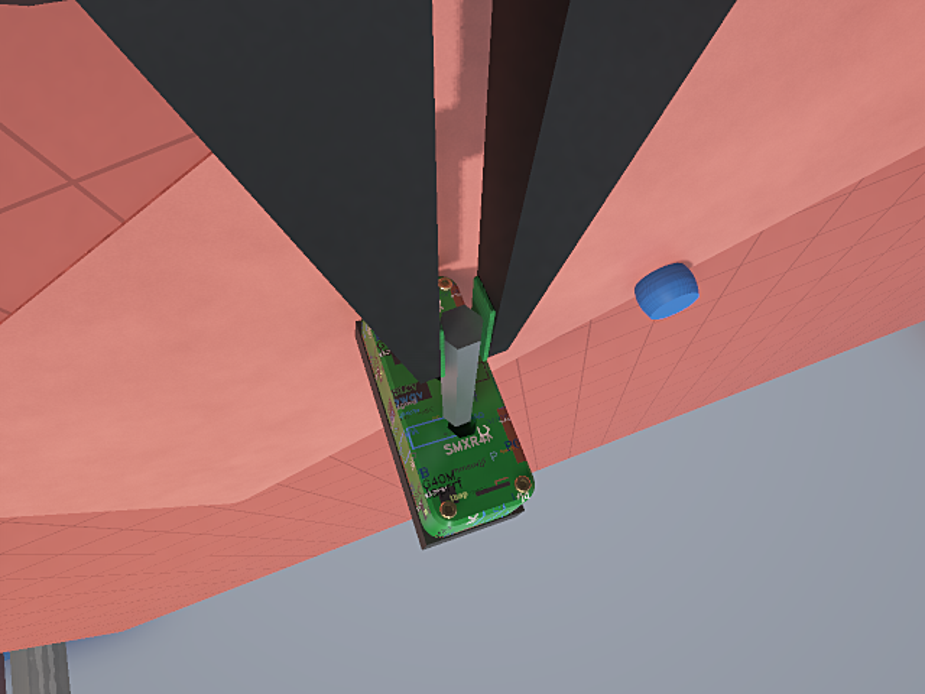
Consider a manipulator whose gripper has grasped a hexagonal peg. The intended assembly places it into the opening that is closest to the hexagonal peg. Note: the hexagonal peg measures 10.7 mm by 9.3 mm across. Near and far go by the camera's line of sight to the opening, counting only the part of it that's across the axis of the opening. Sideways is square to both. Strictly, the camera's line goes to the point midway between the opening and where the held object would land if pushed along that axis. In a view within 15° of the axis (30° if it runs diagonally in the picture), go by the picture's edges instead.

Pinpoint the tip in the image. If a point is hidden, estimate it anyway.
[457, 411]
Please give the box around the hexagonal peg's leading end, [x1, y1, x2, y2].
[443, 397, 472, 426]
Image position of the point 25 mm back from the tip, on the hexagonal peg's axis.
[458, 391]
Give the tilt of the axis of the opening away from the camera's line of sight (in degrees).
20.8
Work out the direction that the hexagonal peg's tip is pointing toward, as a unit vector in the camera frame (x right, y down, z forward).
[-0.02, 0.34, 0.94]
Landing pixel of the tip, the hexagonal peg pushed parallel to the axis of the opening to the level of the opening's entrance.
[454, 418]
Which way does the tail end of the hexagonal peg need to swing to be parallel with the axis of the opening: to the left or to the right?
right
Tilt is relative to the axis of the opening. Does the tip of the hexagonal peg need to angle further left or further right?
Further left
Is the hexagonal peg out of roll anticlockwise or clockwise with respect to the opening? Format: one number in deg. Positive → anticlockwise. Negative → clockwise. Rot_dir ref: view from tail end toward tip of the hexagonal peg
3.1
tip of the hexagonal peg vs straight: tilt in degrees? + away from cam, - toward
+9.4°
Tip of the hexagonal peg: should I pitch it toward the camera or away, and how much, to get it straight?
Toward, 9.4°
